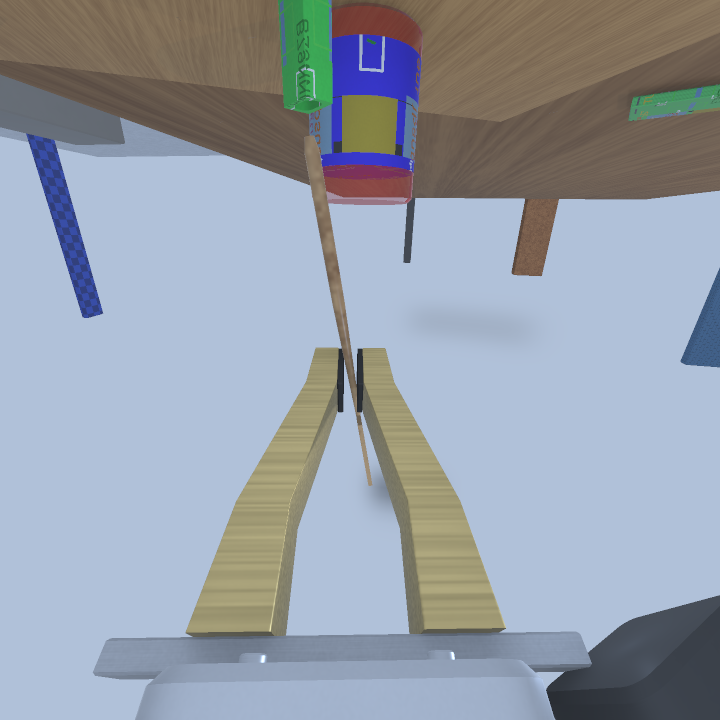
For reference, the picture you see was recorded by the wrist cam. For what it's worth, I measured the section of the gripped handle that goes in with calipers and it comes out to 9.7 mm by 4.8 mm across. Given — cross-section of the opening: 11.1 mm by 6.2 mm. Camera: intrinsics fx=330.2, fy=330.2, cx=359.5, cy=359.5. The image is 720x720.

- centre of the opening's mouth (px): [307, 105]
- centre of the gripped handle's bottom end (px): [309, 137]
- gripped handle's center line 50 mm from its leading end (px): [336, 292]
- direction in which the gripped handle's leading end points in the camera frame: [-0.14, -0.88, -0.46]
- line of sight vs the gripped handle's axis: 83°

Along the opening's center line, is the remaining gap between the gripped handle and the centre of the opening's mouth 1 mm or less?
no

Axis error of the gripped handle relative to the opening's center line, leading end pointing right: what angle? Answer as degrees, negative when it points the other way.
-10

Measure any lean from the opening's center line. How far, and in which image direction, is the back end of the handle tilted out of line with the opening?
10° to the right

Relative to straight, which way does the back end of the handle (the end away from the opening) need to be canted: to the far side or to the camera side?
Camera side

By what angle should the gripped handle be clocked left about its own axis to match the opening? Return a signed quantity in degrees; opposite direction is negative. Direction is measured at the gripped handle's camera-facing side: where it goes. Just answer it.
-34

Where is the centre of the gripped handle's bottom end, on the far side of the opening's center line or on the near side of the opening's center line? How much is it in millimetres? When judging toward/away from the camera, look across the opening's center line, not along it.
near side, 6.1 mm

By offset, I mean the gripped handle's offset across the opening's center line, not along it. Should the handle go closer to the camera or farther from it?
Farther
